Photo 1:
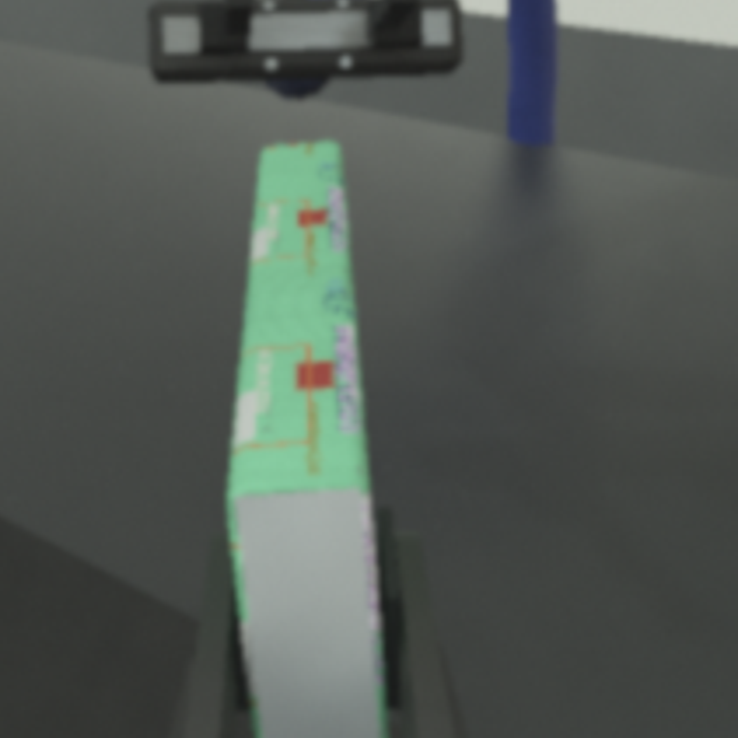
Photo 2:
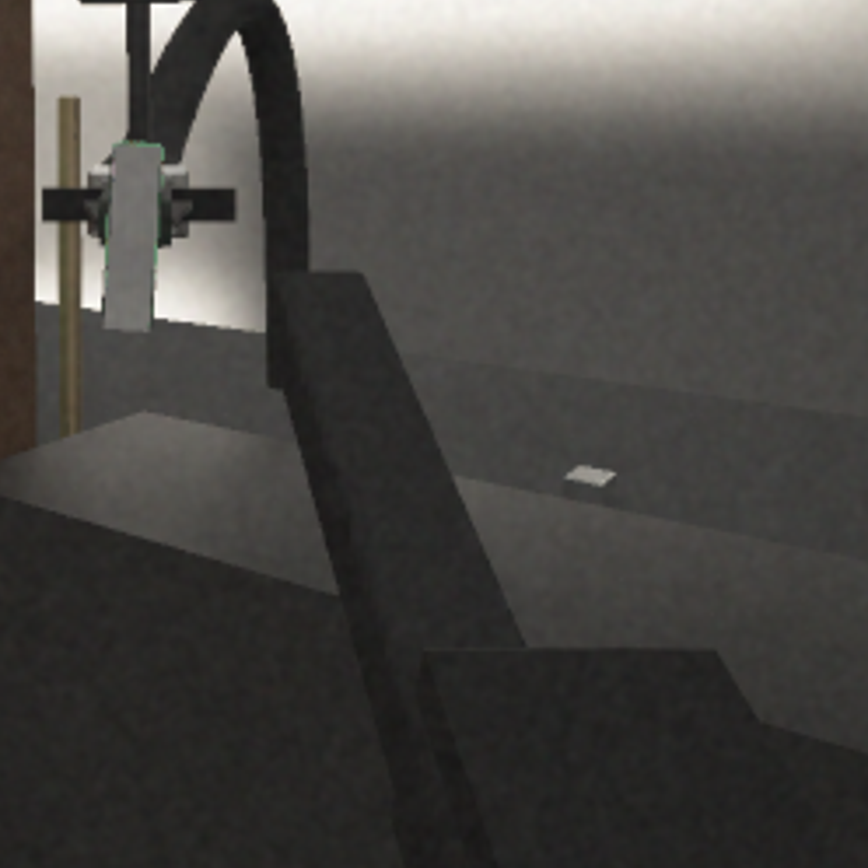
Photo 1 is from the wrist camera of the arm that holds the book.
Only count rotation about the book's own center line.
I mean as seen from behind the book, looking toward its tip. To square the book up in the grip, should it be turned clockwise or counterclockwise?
clockwise

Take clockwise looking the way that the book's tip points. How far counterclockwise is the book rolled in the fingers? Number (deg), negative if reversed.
4

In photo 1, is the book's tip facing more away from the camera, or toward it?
away
